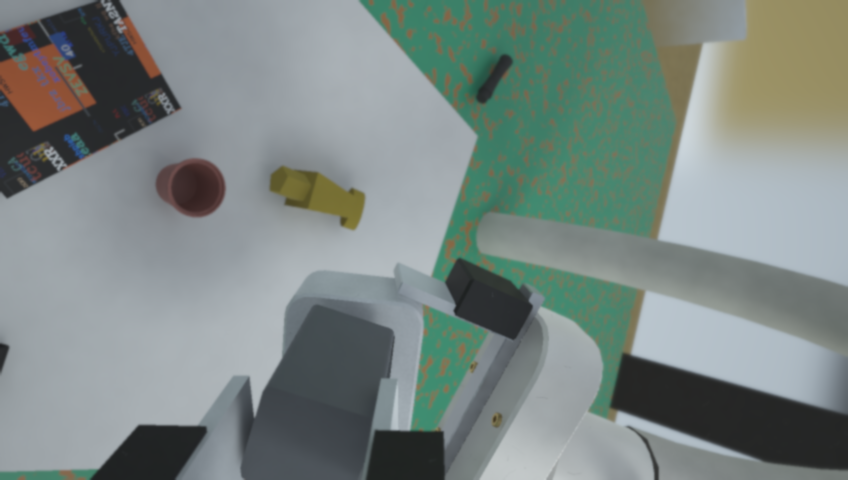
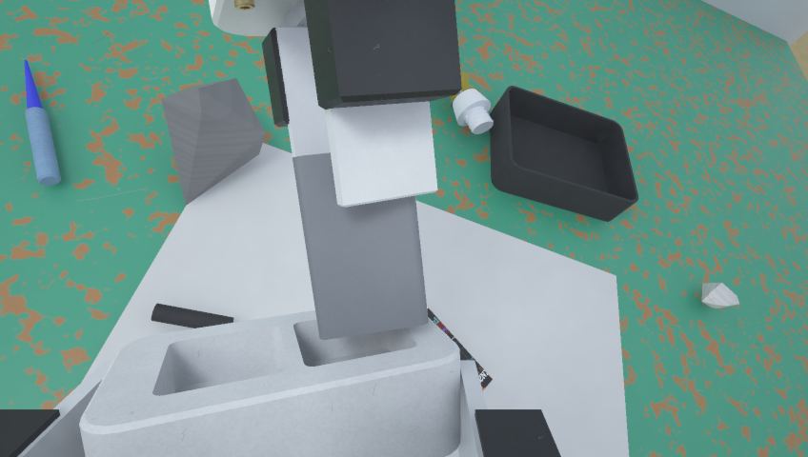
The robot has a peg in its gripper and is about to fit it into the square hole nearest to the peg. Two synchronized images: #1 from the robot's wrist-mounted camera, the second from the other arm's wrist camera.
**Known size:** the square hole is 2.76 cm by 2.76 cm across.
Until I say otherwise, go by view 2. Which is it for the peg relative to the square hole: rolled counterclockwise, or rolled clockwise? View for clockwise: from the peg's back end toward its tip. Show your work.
Across its tip, its midline runs from (321, 320) to (421, 305)
Matched to the square hole, that would run from (322, 324) to (418, 302)
So it's rolled about 12° clockwise
Answer: Clockwise
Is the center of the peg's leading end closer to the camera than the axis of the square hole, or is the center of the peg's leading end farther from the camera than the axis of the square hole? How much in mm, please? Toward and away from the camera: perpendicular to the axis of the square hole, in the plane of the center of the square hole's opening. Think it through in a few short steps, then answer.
View 2: tip at (372, 312), square hole at (351, 334)
View 1: tip at (342, 352), square hole at (348, 365)
Let g be the gap along the axis, d the offset away from view 2's camera, and s the offset to the right in view 2
s ≈ 5.7 mm
In view 2 it looks 5.0 mm out along the axis: 0.91 g + 0.41 d - 0.01 s = 5.0
In view 1 it looks -3.1 mm across the axis (right is positive): -1.0 d + 0.08 s = -3.1
Solving: g = 4.0 mm, d = 3.6 mm
Answer: Farther, 3.6 mm
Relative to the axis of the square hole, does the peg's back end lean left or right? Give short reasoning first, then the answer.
Tip at (372, 312)
20 mm back along its center line: (362, 240)
If it were straight, that would be at (368, 240)
The difference has a component of 5.5 px left
At about 3.85 px/mm, that's 5.5 / 3.85 = 1.4 mm
Its back end leans asin(1.4 / 20) = 4° that way, so its tip points right
Answer: Left
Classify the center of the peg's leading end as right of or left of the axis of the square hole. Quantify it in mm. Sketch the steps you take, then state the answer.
Tip at (372, 312), square hole at (351, 334)
Gap along the axis ≈ 4.0 mm
Pushed straight in, it lands at (372, 326)
Its miss has a component of 21.6 px right
Scale that way ≈ 3.78 px/mm
Offset = 21.6 / 3.78 = 5.7 mm
Answer: Right, 5.7 mm
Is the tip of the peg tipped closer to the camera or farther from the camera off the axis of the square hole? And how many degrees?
Closer, 1°
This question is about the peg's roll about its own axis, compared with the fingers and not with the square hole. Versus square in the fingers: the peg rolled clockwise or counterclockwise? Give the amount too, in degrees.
Clockwise, 19°
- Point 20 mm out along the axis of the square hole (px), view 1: (340, 399)
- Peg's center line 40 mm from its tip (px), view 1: (310, 439)
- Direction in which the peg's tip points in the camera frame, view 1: [0.03, -0.29, 0.96]
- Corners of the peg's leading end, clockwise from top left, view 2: (324, 303), (414, 290), (429, 324), (318, 340)
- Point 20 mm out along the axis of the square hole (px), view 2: (347, 260)
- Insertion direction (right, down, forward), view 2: [0.03, 0.98, 0.20]
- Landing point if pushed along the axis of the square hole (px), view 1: (343, 347)
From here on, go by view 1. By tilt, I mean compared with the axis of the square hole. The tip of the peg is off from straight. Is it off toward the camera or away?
toward
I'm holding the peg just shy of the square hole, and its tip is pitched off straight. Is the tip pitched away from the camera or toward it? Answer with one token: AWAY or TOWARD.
TOWARD
